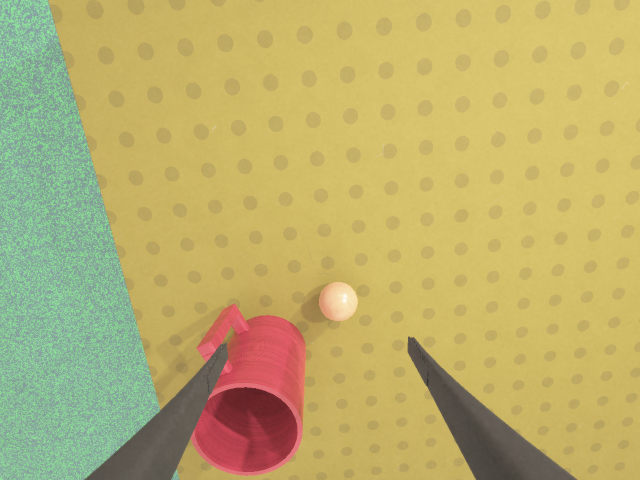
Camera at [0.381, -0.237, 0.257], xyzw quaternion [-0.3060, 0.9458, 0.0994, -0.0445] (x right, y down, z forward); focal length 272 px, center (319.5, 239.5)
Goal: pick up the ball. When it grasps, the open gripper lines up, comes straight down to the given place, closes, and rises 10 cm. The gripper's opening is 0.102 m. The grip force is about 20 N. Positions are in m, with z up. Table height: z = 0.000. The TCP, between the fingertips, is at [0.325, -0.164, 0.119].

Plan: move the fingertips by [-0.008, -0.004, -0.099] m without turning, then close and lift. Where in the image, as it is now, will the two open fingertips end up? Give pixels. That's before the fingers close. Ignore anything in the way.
[270, 285] and [380, 282]

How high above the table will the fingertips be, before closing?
0.020 m

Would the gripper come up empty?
Yes
